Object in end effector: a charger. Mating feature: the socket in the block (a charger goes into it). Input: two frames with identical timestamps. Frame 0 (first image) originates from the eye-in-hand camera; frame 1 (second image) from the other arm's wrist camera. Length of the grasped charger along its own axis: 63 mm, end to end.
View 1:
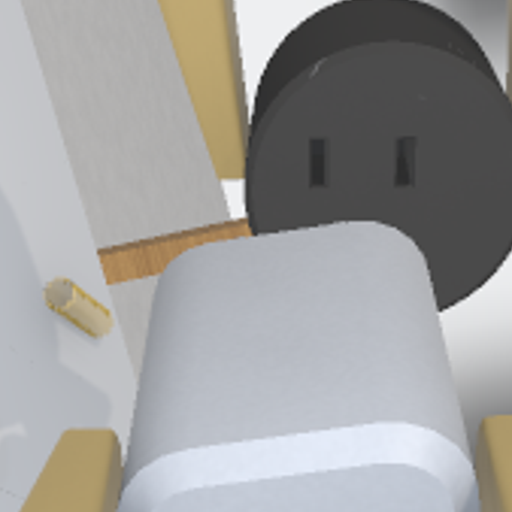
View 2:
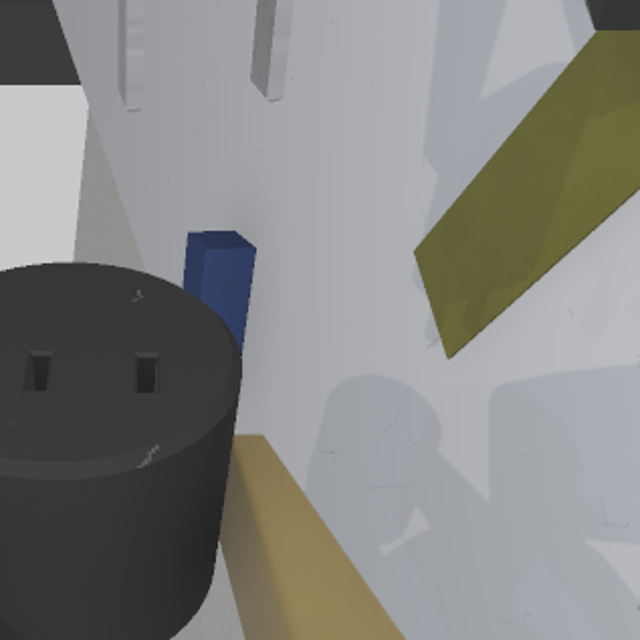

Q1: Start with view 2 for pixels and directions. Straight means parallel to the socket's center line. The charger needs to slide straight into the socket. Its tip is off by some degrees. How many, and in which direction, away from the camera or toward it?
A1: 4 degrees, toward the camera.
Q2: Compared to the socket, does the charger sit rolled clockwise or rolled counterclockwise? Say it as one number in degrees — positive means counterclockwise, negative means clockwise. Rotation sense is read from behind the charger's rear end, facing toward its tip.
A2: 8
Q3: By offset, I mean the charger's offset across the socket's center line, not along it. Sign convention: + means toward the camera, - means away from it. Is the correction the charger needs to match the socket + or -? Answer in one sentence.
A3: The correction is +.
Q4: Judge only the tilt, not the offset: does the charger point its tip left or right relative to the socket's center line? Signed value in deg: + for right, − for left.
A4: 1
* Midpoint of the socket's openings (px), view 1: (362, 163)
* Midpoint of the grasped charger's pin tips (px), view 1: (292, 250)
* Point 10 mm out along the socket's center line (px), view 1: (364, 185)
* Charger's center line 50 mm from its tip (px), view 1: (299, 470)
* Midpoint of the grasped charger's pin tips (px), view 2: (198, 97)
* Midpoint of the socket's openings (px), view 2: (92, 371)
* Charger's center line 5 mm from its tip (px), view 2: (201, 38)
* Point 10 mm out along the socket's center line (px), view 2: (92, 296)
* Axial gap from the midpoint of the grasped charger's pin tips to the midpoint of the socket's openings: 30 mm
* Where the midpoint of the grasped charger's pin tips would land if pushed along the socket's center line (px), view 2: (178, 362)
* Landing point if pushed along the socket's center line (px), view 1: (294, 177)
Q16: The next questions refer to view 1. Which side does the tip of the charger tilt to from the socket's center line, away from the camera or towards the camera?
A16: Towards
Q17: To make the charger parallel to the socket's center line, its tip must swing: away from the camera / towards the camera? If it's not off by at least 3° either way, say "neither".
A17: Away
